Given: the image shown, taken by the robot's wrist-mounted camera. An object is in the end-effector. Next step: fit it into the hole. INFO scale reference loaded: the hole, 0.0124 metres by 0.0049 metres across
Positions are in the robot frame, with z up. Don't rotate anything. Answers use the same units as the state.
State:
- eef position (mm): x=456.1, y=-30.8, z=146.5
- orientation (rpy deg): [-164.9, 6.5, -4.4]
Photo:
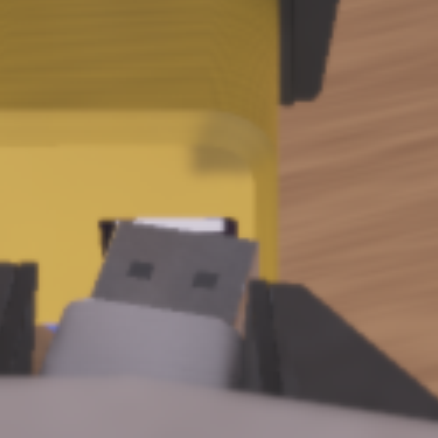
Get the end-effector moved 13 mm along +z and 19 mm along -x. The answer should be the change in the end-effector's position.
x=-19.0, y=0.0, z=13.0
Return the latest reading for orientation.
[-164.9, 6.5, -4.4]
